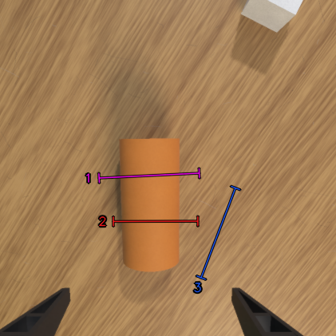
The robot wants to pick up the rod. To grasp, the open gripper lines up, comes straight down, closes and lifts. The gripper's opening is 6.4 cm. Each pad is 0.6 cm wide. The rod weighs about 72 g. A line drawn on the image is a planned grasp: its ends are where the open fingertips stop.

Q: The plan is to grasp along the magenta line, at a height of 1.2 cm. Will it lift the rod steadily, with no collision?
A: Yes.
